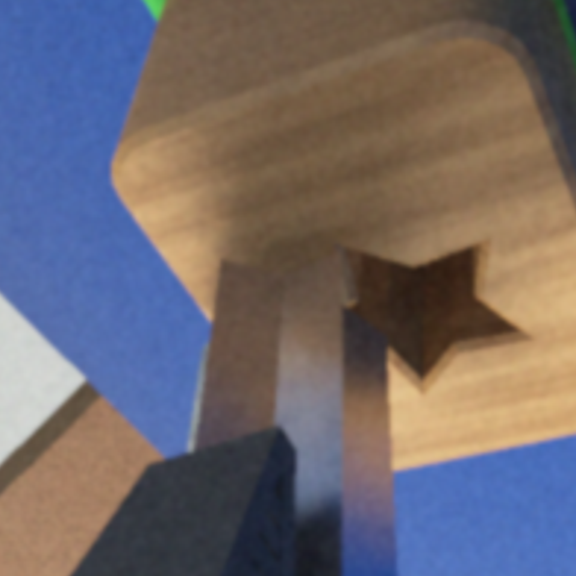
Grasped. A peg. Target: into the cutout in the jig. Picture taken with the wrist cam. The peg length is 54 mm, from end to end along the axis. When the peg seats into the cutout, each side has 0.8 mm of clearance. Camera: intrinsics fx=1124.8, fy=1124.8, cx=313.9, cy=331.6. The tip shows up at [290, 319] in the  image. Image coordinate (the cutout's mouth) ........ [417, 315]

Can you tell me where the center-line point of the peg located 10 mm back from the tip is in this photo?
[287, 374]
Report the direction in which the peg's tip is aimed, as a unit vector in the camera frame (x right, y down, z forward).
[0.02, -0.65, 0.76]
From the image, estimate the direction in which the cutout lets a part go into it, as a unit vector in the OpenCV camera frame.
[0.08, -0.73, 0.68]
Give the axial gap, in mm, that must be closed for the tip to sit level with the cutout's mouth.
3.7 mm
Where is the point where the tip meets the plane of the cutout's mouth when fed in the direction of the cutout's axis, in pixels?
[293, 298]
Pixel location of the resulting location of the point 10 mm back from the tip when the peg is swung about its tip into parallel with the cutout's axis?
[282, 380]
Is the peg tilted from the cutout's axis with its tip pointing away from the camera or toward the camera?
away
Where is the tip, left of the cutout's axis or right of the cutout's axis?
left
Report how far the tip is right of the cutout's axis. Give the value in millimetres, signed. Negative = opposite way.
-15.6
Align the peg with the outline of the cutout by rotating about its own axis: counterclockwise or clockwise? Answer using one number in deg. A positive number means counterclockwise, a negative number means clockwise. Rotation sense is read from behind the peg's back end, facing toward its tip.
+1
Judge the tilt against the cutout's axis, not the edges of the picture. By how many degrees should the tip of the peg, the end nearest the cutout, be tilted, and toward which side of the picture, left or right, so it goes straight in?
3° to the right
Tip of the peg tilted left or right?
Left
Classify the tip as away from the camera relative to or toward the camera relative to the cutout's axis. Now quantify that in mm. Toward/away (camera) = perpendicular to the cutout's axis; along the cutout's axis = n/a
1.5 mm toward
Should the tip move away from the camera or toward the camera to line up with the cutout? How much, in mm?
1.5 mm away
